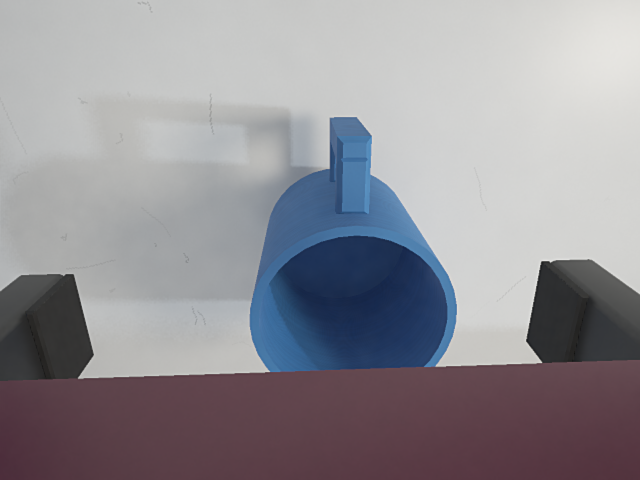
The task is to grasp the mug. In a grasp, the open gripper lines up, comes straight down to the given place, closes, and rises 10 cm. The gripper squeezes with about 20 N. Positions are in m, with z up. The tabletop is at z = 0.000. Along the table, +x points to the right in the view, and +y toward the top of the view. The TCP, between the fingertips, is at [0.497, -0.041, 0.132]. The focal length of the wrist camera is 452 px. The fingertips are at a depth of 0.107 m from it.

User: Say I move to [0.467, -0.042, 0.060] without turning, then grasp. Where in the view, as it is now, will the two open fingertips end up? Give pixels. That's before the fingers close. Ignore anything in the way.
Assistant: [92, 216] and [368, 210]

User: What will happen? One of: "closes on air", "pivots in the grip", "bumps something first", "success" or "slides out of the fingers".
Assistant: bumps something first
